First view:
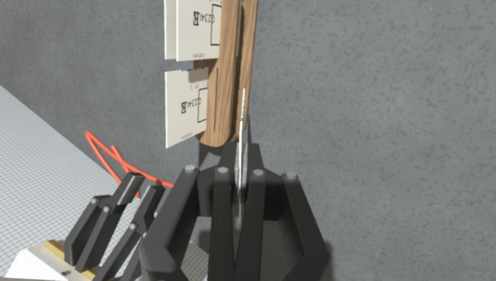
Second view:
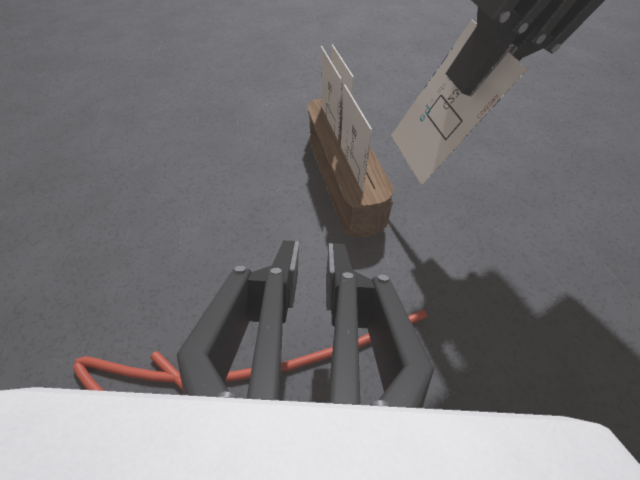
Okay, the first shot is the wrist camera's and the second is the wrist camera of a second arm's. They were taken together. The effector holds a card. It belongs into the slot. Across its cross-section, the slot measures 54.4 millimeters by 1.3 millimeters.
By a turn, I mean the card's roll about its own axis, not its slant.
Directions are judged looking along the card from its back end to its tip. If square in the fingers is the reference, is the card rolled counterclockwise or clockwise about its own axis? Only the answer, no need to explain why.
counterclockwise

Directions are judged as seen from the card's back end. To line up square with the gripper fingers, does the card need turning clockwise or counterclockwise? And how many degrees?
clockwise, 3°

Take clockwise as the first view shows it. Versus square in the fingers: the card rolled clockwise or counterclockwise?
counterclockwise
